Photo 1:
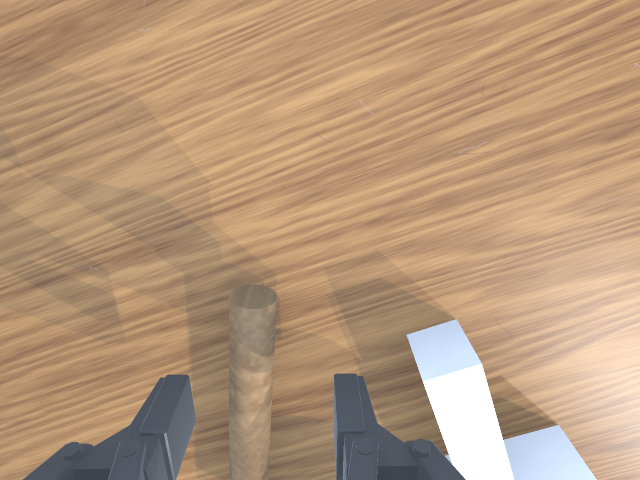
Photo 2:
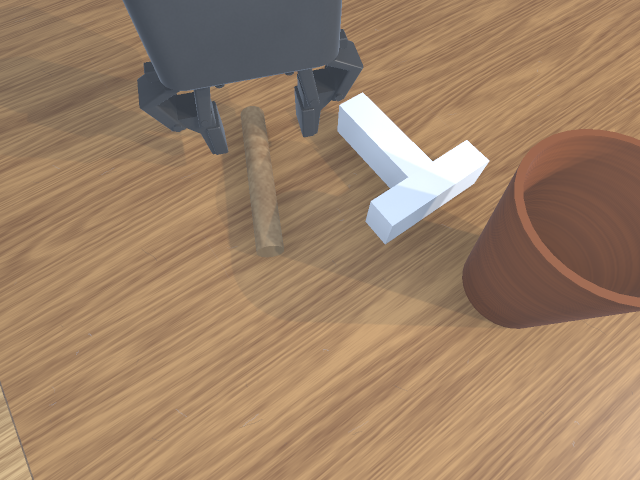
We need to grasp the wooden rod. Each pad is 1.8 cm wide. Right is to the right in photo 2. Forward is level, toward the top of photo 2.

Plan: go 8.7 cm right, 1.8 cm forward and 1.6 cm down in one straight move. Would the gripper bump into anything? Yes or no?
Yes
